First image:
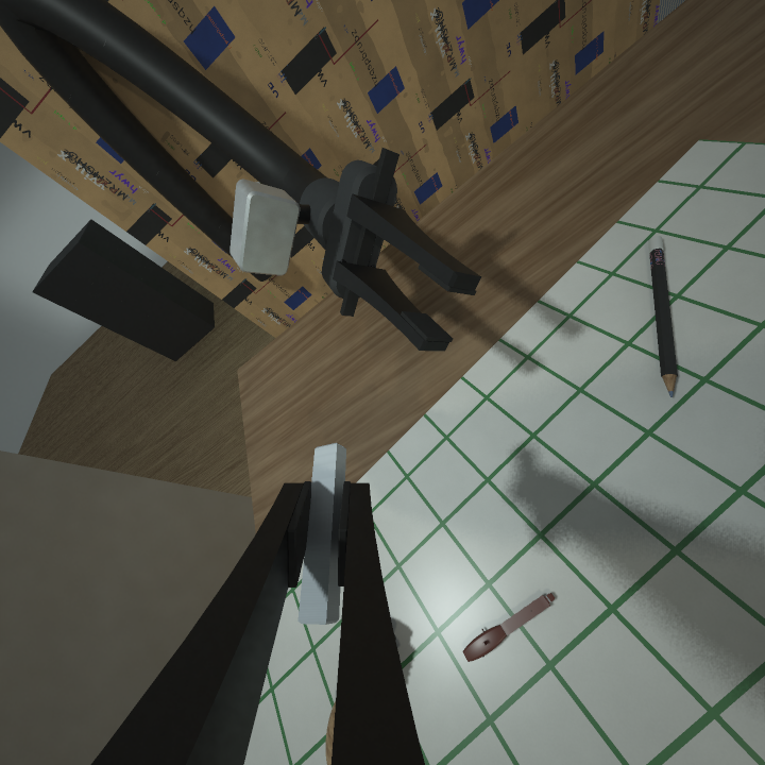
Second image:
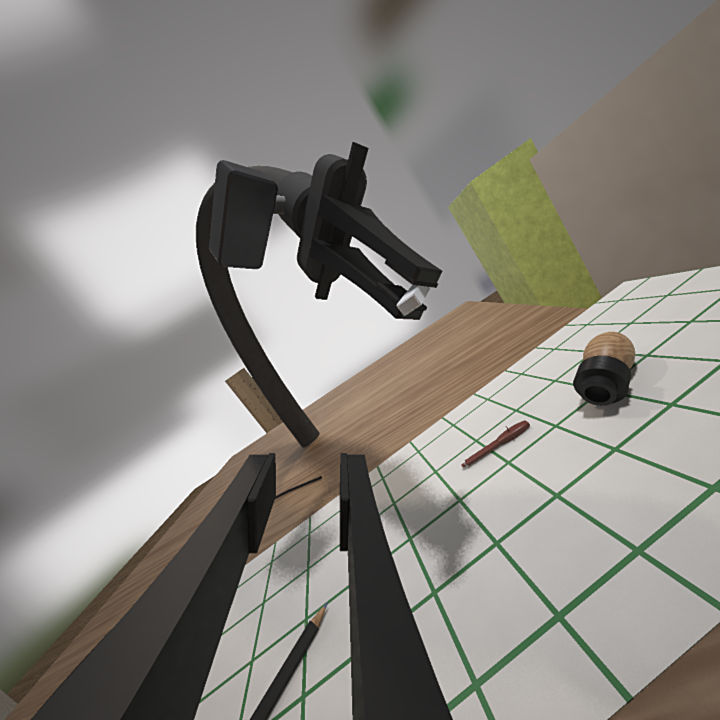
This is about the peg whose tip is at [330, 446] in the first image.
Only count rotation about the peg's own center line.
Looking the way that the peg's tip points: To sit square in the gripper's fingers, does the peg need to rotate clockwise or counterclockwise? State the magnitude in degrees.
Clockwise, 31°
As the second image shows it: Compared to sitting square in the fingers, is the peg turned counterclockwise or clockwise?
Clockwise
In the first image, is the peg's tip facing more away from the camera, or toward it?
Away
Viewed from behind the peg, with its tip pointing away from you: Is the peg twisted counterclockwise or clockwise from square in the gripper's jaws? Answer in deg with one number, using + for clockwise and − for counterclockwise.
-31
